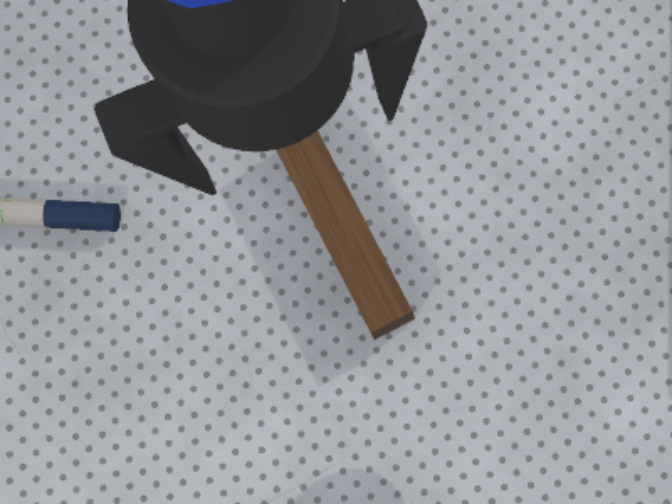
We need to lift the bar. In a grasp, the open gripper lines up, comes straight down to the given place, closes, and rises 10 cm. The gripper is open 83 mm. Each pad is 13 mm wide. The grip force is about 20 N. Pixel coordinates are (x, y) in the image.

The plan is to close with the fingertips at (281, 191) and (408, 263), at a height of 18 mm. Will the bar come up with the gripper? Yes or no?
No
